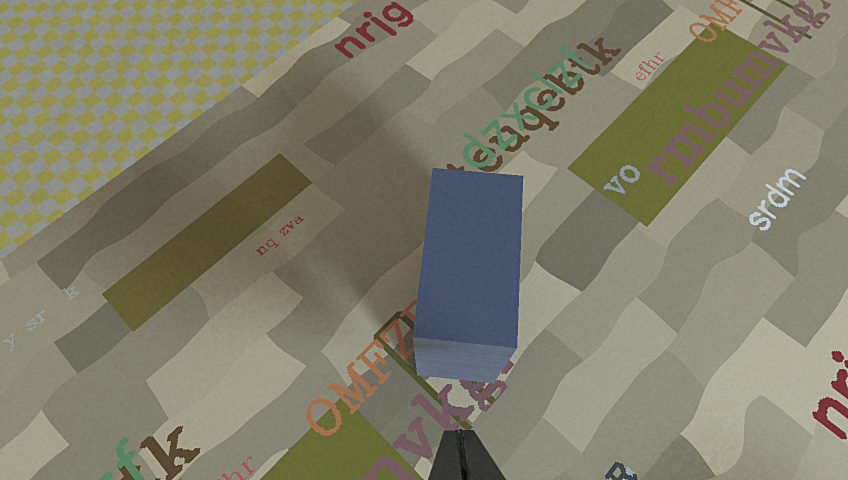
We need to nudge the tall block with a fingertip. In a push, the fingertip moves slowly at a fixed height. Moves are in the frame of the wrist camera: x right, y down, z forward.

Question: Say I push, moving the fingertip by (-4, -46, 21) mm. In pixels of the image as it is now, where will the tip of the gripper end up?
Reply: (444, 306)

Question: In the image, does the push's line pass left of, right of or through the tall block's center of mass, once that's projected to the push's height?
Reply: Left of it

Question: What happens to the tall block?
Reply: It slides, and turns clockwise by about 5° (seen from above).

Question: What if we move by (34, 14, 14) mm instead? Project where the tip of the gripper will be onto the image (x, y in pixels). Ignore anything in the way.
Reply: (549, 474)

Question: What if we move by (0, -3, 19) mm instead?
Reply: (455, 422)

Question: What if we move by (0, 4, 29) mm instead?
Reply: (453, 433)

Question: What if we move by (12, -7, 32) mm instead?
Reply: (483, 402)

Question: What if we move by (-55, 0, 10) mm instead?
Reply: (301, 441)
